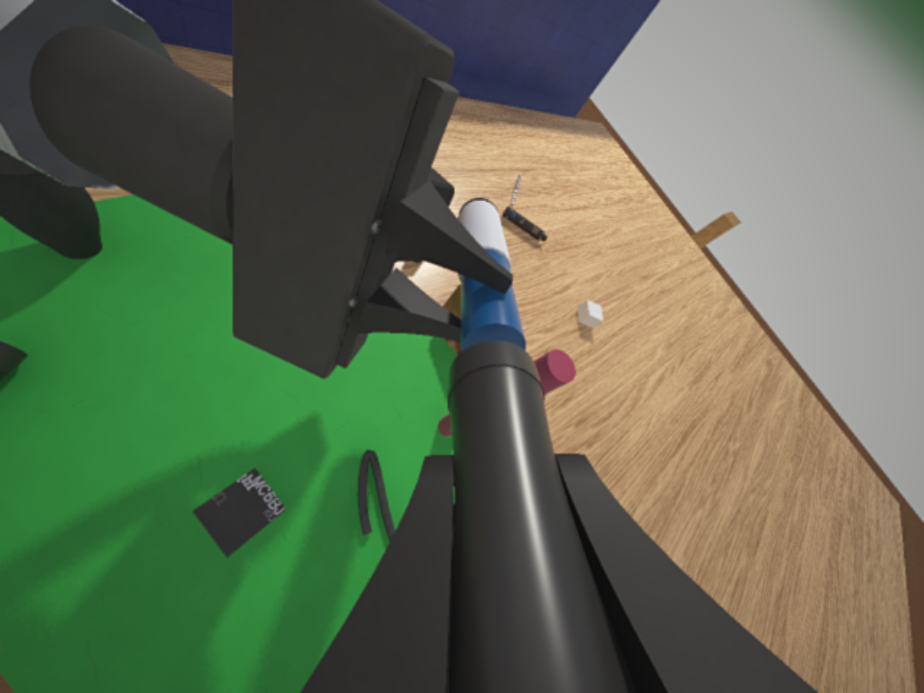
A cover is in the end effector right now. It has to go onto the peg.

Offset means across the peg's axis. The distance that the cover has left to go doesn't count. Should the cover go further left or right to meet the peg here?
right
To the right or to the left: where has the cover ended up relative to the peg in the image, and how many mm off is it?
To the left, 1.6 mm
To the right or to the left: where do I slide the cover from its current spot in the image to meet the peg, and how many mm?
To the right, 1.6 mm
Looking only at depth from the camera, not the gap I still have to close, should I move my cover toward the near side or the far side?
Toward the far side.
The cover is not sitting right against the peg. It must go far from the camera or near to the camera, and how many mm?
Far from the camera, by 4.9 mm.
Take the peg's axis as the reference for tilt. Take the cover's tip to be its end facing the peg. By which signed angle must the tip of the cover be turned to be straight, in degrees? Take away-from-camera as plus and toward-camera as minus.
-9.2°
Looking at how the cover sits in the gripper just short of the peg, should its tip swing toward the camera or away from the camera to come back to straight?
Its tip should swing 9.2° toward the camera.
